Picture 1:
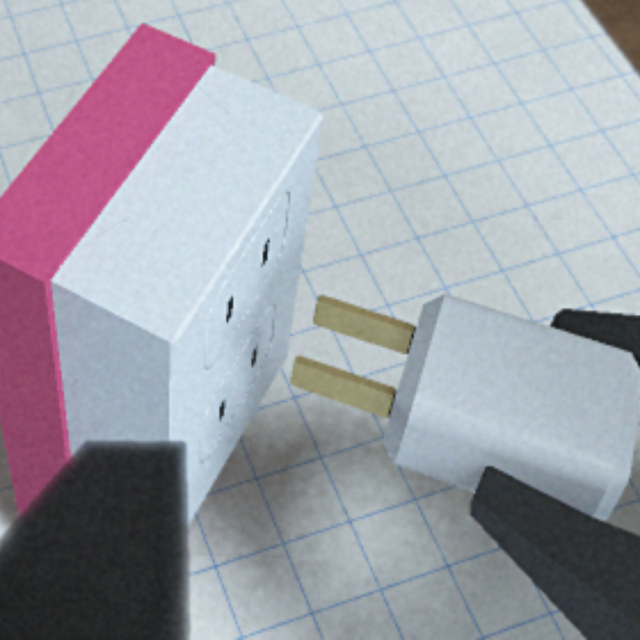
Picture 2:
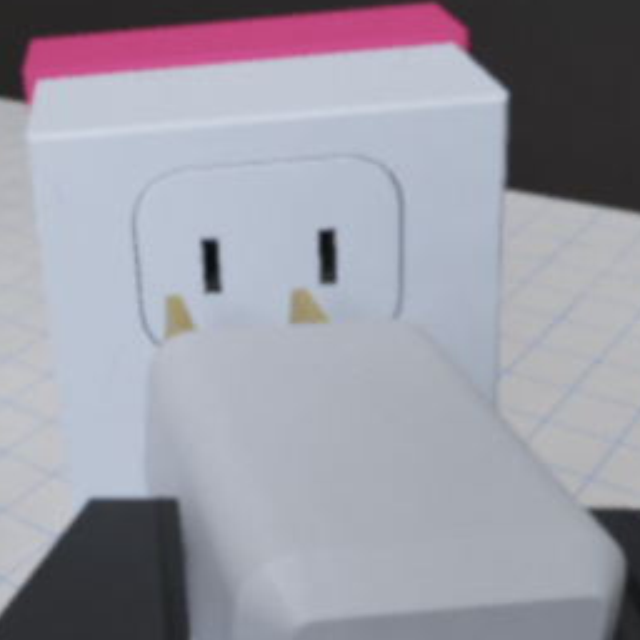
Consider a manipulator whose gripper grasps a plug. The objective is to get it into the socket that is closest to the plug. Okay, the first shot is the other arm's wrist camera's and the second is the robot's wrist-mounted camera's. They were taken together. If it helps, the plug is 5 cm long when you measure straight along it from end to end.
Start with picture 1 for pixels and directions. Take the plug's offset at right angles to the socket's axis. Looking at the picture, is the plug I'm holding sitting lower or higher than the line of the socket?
lower
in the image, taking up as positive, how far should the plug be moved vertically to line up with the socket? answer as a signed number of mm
+4 mm
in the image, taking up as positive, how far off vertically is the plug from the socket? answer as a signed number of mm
-4 mm
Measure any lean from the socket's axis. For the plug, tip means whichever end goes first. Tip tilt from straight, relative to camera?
5° toward the camera.
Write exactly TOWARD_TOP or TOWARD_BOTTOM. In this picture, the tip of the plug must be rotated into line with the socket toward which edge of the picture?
TOWARD_TOP
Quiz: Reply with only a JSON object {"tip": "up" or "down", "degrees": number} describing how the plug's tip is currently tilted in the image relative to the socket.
{"tip": "down", "degrees": 8}
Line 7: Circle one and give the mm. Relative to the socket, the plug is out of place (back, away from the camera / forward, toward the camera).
Forward, toward the camera, 3 mm
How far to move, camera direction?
3 mm away from the camera.
